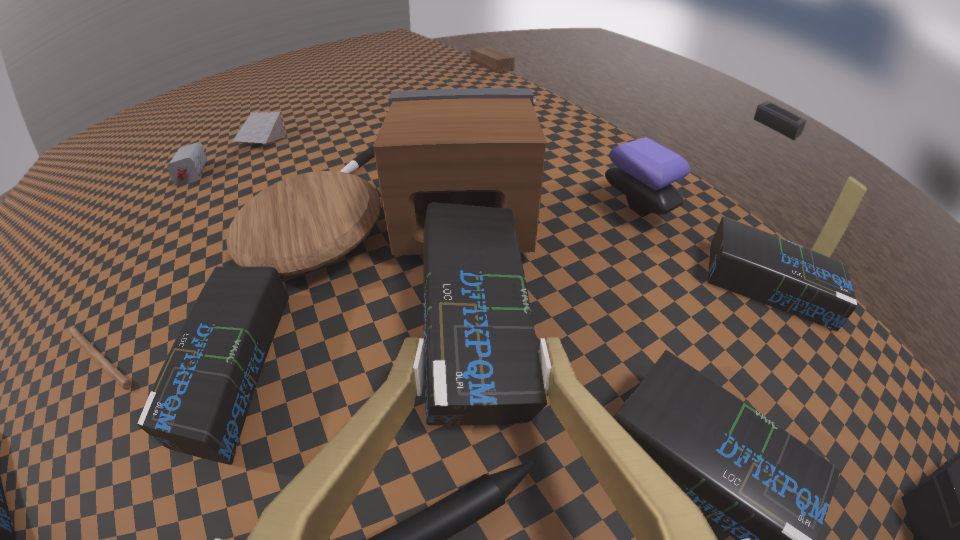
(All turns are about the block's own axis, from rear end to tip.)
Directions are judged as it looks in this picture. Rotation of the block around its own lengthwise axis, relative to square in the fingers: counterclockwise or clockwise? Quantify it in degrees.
11.5° clockwise
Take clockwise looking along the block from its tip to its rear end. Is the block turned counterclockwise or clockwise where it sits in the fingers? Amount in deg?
11.5° counterclockwise
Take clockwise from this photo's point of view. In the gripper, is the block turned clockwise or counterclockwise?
Clockwise
